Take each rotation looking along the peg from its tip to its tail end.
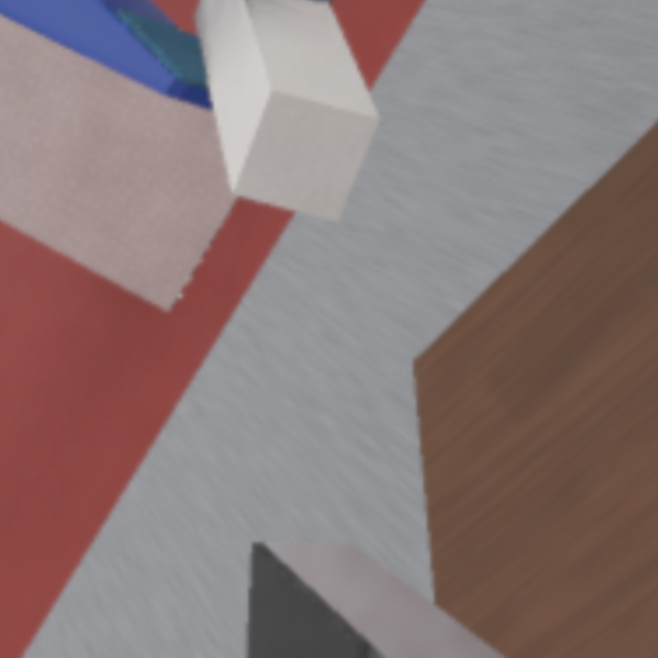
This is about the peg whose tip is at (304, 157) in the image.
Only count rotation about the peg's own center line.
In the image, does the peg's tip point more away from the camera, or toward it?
Toward
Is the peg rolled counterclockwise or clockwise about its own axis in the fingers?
Counterclockwise
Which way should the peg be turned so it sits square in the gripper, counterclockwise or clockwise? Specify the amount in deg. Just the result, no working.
Clockwise, 16°
